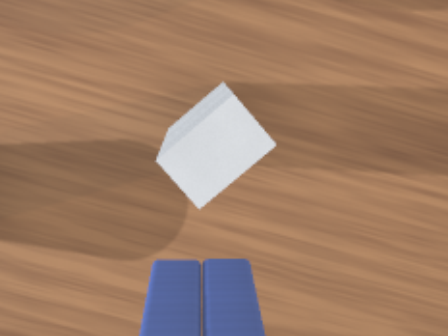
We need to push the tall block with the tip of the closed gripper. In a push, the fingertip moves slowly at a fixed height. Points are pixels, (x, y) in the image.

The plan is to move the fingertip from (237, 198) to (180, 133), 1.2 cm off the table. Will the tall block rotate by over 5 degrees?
Yes
